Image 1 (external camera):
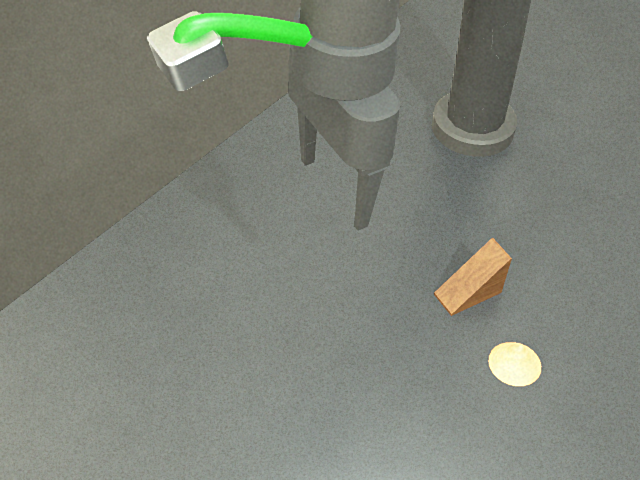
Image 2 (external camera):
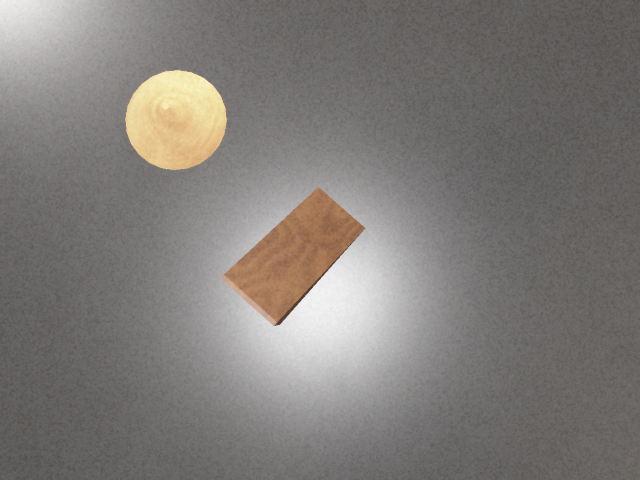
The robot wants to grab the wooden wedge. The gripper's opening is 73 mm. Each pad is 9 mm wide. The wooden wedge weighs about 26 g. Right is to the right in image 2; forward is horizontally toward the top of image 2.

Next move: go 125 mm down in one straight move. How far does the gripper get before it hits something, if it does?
All the way
